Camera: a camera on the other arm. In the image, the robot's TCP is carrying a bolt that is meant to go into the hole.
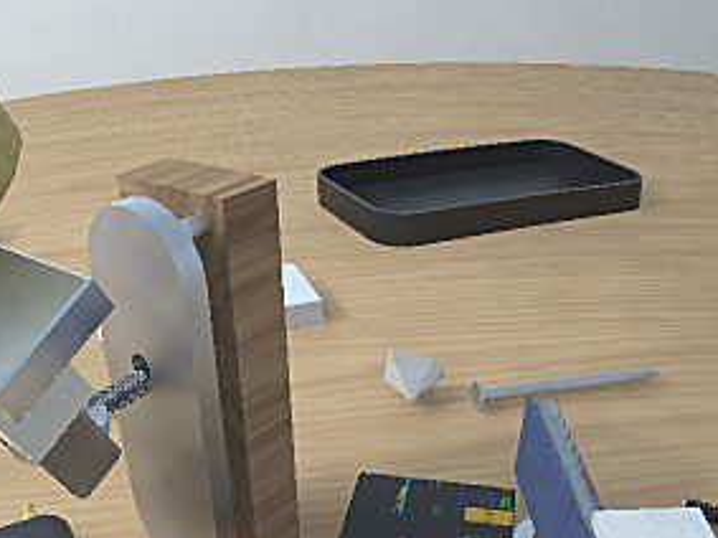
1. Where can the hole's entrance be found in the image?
(140, 366)

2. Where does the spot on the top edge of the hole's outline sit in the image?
(134, 353)

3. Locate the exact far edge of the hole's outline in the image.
(134, 370)

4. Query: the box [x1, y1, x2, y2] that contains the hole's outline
[131, 353, 150, 379]

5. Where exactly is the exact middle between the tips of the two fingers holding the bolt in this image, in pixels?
(64, 451)

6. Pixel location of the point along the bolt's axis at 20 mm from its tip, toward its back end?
(72, 420)

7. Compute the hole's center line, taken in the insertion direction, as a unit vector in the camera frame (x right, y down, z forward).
[0.68, -0.47, 0.57]

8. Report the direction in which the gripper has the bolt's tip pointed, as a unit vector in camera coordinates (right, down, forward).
[0.68, -0.47, 0.57]

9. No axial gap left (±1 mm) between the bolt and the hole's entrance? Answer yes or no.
yes

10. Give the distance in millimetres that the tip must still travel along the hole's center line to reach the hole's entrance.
0.6 mm

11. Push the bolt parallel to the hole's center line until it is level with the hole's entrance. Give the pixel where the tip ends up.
(145, 381)

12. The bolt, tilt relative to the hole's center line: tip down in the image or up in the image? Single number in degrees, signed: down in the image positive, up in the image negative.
0

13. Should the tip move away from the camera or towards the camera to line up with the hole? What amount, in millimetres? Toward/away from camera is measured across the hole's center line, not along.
1.1 mm towards
